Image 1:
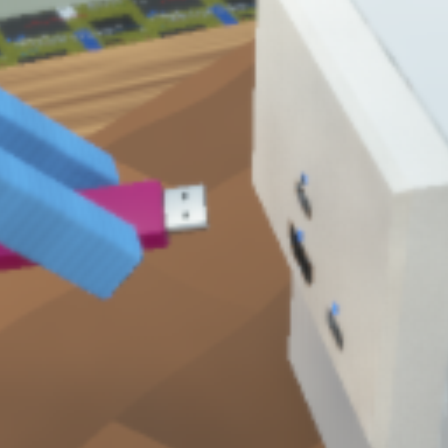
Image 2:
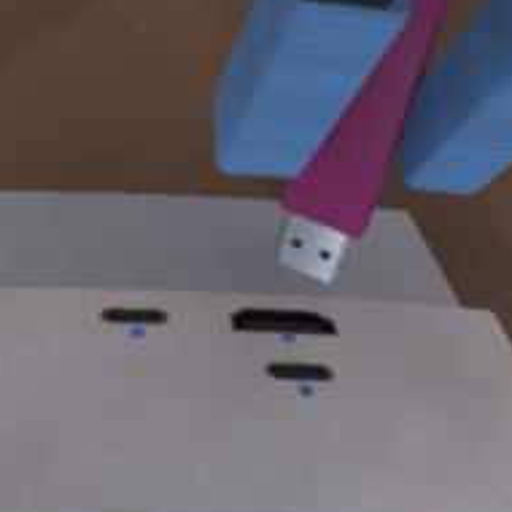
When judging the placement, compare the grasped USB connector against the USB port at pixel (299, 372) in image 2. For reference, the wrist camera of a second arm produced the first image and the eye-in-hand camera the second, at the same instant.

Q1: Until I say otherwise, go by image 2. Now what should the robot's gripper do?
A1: Swing the grasped USB connector's tail end 8 deg left and 14 deg toward the camera, pivoting on its tip. Roll it 27 deg counterclockwise, as seen from its tail end. Shift the grasped USB connector 2.1 mm right and 4.2 mm away from the camera. Then push it straight in.
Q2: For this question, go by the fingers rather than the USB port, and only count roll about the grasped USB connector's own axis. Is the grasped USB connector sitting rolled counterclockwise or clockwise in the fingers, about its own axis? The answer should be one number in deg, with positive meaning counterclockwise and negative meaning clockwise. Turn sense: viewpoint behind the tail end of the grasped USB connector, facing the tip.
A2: -26
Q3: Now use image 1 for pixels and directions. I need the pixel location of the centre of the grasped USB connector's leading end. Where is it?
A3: (206, 206)
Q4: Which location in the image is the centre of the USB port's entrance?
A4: (303, 200)
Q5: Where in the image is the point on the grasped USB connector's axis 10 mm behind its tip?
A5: (147, 215)
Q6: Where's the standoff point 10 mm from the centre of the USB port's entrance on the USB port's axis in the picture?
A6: (247, 206)
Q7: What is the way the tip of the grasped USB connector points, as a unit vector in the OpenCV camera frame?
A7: [0.99, -0.14, -0.08]
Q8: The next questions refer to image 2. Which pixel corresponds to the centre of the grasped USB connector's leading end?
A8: (303, 271)
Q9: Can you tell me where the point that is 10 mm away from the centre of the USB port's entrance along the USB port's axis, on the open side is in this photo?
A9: (313, 310)
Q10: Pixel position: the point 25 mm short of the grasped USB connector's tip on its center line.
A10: (372, 79)
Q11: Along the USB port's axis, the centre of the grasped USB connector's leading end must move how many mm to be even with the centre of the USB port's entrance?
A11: 17.9 mm
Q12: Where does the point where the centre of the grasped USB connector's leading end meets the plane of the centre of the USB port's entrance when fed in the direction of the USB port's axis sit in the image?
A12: (279, 386)
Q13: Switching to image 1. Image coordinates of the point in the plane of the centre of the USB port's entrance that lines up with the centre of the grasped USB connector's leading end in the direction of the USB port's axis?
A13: (309, 194)
